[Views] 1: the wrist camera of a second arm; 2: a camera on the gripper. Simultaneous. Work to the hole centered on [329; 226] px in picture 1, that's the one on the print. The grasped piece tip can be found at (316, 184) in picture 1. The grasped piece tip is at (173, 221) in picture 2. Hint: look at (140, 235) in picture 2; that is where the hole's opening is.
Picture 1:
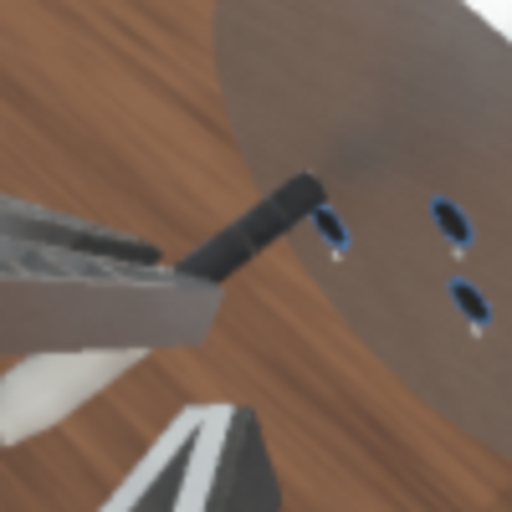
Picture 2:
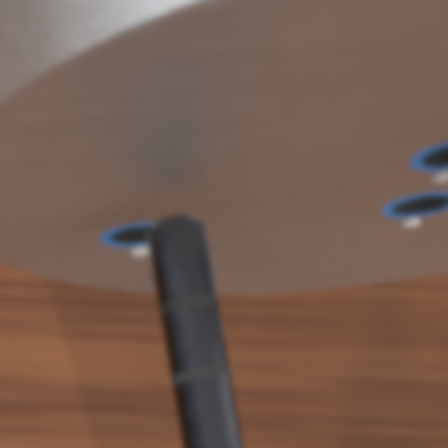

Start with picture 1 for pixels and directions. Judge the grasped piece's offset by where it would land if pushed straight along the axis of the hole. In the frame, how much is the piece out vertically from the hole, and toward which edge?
6.7 mm, toward the top edge

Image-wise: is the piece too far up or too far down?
Too far up

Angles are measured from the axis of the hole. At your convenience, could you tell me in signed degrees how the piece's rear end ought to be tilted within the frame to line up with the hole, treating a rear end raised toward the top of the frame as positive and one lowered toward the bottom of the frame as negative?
+2°

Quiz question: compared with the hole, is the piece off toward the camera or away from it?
Toward it

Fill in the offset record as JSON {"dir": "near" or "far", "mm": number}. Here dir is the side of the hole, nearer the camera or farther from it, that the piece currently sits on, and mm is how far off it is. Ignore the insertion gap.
{"dir": "near", "mm": 10.5}

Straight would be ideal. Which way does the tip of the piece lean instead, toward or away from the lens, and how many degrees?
Away from the lens, 3°

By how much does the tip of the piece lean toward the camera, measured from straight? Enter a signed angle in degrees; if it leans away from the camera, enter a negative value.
-3°

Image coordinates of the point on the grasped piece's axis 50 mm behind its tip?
(69, 369)

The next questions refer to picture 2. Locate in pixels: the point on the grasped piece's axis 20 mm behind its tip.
(206, 406)

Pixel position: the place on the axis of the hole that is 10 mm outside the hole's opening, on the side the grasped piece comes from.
(149, 320)

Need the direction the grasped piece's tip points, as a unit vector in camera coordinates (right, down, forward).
[-0.17, -0.98, 0.08]

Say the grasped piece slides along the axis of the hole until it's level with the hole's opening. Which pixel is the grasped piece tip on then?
(171, 198)

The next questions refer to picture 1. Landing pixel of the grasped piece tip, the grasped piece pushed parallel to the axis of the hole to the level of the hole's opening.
(327, 176)
